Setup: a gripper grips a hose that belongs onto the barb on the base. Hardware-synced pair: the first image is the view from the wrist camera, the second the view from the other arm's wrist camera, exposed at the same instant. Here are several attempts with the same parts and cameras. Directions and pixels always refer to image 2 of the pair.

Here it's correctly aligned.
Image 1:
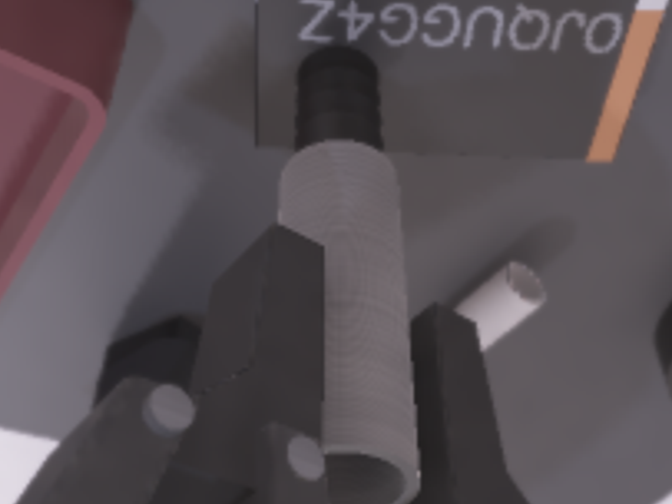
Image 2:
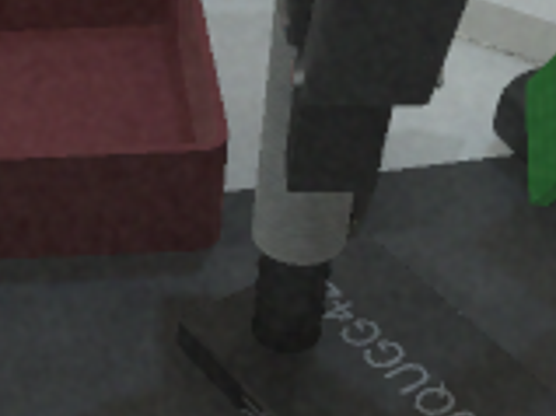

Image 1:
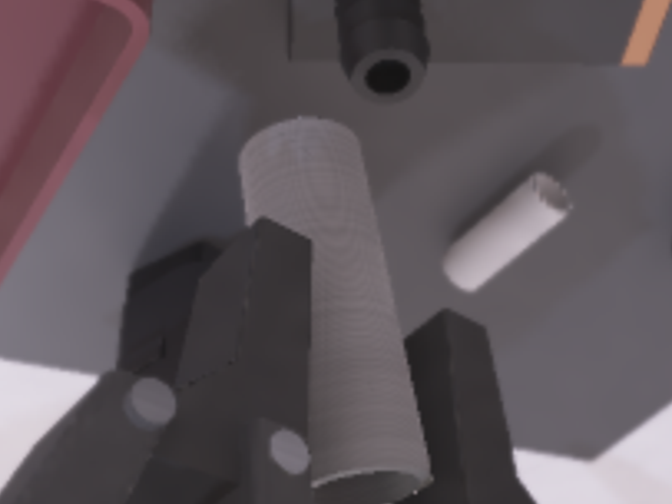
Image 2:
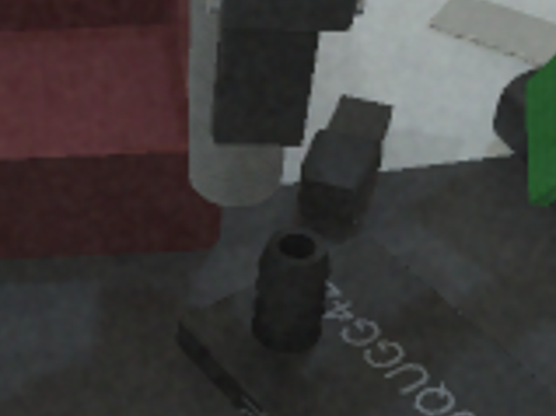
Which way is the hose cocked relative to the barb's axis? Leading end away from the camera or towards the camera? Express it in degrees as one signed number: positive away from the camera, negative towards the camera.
9

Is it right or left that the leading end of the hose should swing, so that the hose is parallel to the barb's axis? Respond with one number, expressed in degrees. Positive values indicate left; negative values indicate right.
1

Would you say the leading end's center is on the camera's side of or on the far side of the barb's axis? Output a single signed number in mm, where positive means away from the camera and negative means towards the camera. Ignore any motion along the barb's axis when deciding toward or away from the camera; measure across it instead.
6.7

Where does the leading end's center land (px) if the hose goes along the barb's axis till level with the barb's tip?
(231, 216)

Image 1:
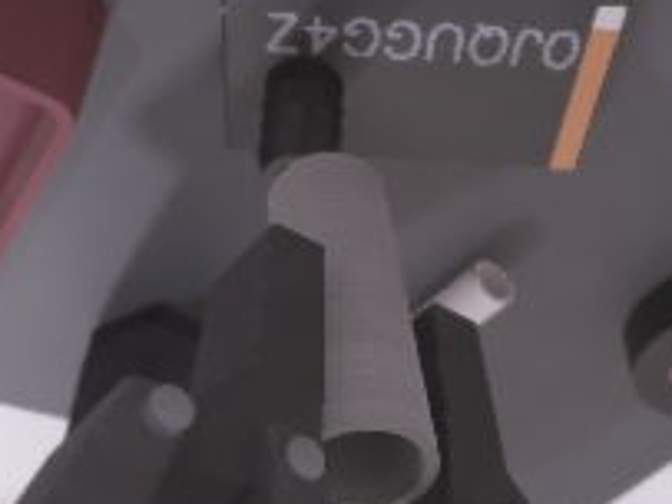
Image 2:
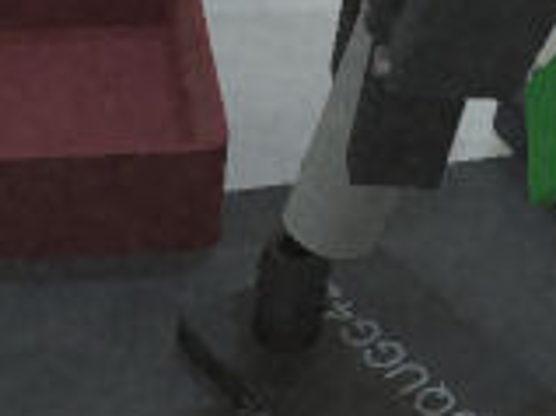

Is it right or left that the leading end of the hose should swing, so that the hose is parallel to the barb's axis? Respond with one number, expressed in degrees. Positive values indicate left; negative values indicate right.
-11

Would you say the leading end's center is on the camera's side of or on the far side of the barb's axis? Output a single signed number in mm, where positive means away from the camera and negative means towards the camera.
-1.2

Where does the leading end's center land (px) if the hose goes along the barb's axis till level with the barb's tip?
(325, 254)
